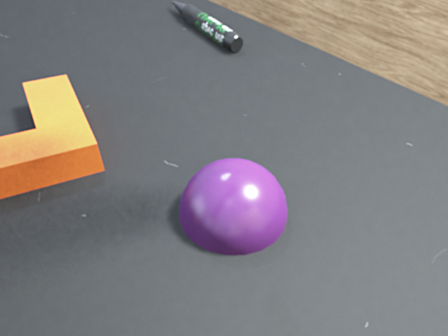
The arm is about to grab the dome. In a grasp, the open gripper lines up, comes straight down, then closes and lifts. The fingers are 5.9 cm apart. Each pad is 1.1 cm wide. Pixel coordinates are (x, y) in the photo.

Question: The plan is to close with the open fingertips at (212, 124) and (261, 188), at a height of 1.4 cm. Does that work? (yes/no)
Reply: no
